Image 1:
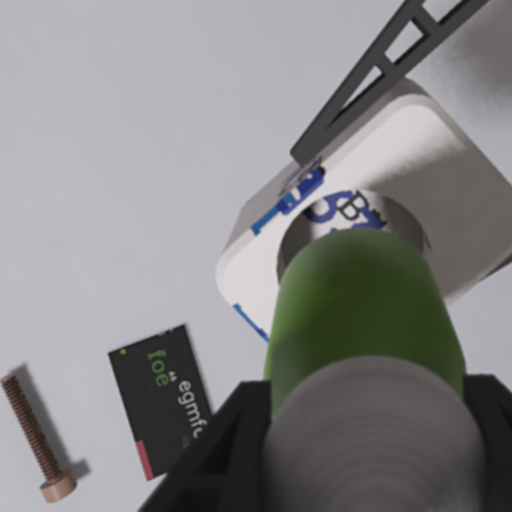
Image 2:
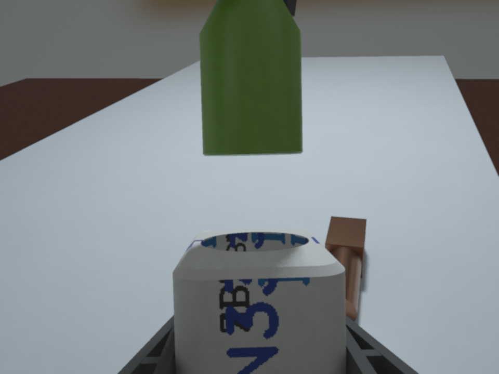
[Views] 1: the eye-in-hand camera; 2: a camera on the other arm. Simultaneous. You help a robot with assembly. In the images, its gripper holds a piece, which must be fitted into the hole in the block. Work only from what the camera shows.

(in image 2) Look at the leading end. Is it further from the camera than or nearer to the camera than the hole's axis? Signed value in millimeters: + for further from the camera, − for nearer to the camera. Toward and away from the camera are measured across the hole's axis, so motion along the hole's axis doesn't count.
0.0
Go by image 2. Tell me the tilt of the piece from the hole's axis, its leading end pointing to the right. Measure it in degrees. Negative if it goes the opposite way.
0.0
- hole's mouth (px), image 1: (354, 267)
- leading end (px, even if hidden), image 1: (358, 306)
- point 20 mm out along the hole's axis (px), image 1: (357, 300)
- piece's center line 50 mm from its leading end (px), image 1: (371, 447)
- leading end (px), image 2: (252, 154)
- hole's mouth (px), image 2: (254, 240)
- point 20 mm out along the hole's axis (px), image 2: (253, 168)
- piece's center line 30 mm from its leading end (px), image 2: (250, 43)
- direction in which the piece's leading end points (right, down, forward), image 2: [0.02, 1.00, 0.06]
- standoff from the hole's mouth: 23.6 mm
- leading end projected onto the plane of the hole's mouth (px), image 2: (254, 240)
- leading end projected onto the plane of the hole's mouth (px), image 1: (354, 267)
